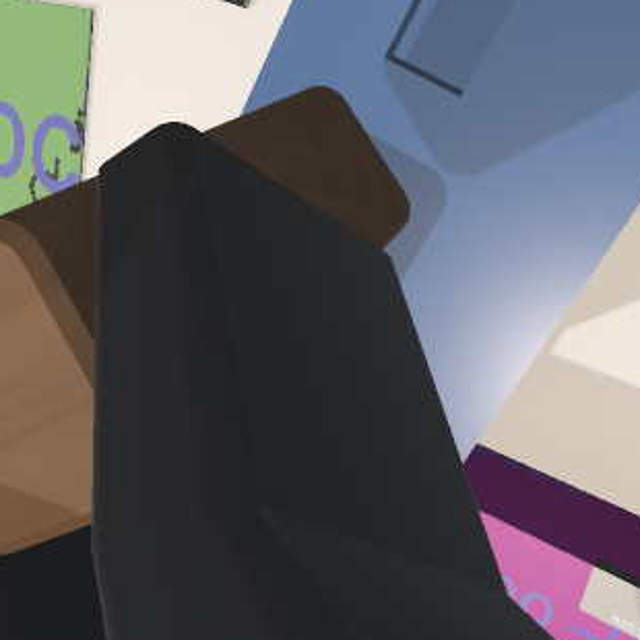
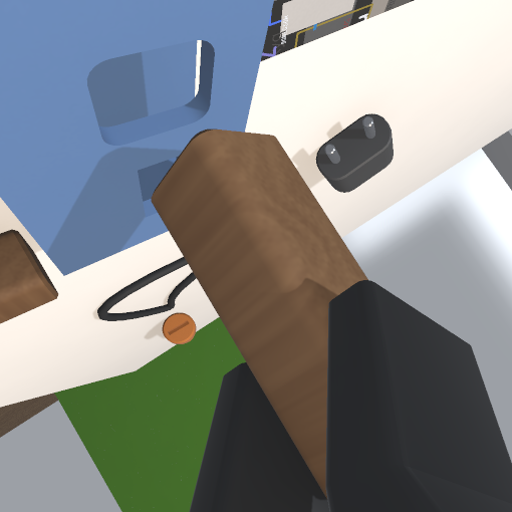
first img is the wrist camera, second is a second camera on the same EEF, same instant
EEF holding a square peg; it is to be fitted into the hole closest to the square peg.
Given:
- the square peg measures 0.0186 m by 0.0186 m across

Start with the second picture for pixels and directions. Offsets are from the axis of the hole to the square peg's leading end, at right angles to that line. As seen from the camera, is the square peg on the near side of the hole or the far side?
far
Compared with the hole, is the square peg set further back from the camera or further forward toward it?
Further back
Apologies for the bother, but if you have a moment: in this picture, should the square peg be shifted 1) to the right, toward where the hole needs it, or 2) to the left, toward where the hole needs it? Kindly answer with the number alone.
2
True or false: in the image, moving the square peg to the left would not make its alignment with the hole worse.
True
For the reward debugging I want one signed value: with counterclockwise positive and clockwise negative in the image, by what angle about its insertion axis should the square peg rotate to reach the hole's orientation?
30°
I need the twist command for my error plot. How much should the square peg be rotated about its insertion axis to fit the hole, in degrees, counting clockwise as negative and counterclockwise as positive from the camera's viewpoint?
30°
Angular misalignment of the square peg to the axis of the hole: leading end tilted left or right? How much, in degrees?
Right, 1°
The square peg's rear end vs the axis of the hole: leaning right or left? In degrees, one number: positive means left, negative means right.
1
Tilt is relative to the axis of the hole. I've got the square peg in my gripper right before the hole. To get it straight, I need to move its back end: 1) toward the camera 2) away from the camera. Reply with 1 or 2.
2
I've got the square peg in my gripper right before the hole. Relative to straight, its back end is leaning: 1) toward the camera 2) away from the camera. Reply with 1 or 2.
1
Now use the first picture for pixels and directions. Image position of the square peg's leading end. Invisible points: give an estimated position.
(310,182)
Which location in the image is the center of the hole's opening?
(352,206)
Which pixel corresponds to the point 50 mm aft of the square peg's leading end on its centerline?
(46,360)
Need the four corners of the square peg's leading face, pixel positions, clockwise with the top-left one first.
(219,154), (329,84), (412,213), (292,274)
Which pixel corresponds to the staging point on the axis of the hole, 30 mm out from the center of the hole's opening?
(252,277)
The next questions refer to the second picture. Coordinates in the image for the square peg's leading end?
(213,165)
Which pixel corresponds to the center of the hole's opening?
(157,96)
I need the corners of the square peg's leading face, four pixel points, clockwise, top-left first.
(199,127), (274,135), (224,192), (148,197)
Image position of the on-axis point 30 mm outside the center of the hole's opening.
(258,253)
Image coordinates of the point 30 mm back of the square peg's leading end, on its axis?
(307,315)
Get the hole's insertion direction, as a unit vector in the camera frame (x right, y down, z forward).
[-0.55, -0.83, 0.09]
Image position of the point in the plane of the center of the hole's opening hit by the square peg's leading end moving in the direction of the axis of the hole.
(177,109)
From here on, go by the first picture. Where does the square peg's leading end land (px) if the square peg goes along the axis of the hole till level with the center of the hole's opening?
(344,163)
